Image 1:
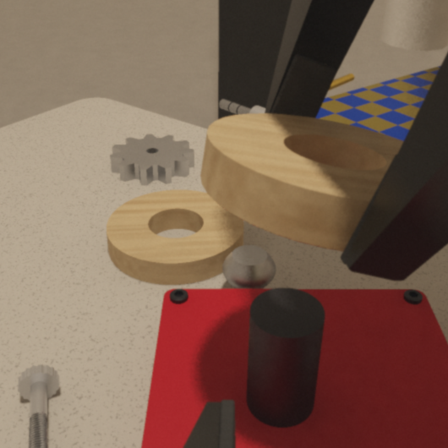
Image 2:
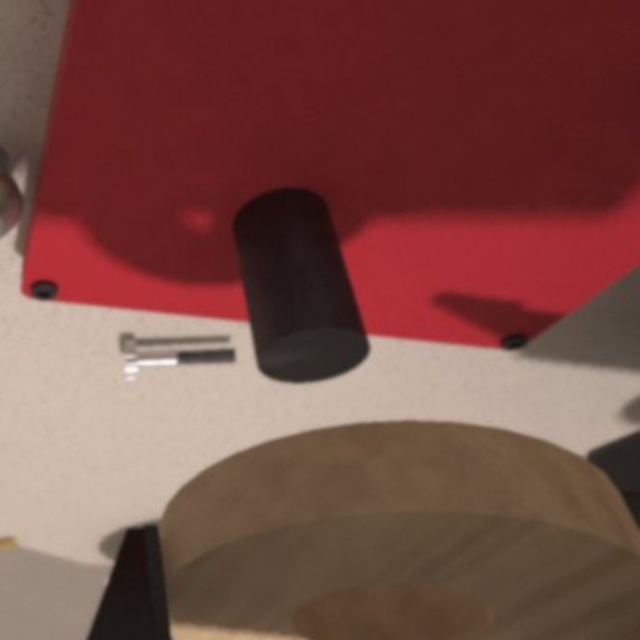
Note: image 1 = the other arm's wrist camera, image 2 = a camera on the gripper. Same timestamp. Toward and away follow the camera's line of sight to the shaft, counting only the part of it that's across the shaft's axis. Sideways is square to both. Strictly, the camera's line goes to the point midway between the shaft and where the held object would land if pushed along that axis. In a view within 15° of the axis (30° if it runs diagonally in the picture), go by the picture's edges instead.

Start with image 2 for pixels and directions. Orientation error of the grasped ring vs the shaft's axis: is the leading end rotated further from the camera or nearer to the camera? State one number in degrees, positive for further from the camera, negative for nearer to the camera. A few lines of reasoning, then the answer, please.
If it were straight, the grasped ring would be seen about 76° from end-on
It's seen about 65° from end-on
Its tail end leans 76 - 65 = 11° nearer to the camera, so its leading end points further from the camera
Final answer: 11
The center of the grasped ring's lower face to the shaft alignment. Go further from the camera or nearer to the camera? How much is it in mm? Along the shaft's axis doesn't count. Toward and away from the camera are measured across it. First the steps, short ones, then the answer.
Image 2: leading end at (370, 541), shaft at (312, 357)
Image 1: leading end at (324, 194), shaft at (287, 311)
Let g be the gap along the axis, d the offset away from image 2's camera, and s the offset to the right in image 2
s ≈ 1.8 mm
In image 2 it looks 26.4 mm out along the axis: 0.88 g + 0.48 d = 26.4
In image 1 it looks 27.7 mm out along the axis: 0.76 g - 0.43 d - 0.49 s = 27.7
Solving: g = 33.7 mm, d = -6.8 mm
Final answer: 6.8 mm further
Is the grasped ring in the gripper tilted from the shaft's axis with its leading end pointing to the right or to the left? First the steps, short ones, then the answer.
Leading end at (370, 541)
10 mm back along its center line: (386, 615)
If it were straight, that would be at (390, 619)
The difference has a component of 2.5 px to the left
At about 8.23 px/mm, that's 2.5 / 8.23 = 0.3 mm
Its tail end leans asin(0.3 / 10) = 2° that way, so its leading end points to the right
Final answer: Right
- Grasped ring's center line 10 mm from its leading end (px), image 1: (333, 154)
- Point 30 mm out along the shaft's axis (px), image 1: (295, 212)
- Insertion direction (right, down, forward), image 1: [-0.03, 0.87, 0.49]
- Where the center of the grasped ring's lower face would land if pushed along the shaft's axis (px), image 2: (318, 336)
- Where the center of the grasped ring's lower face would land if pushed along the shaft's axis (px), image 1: (312, 305)
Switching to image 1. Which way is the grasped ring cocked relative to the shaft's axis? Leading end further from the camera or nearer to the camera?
Nearer
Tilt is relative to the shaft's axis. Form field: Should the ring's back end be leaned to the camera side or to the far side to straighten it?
The back end should be leaned 9° to the camera side.
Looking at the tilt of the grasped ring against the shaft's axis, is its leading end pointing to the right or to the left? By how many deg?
7° left
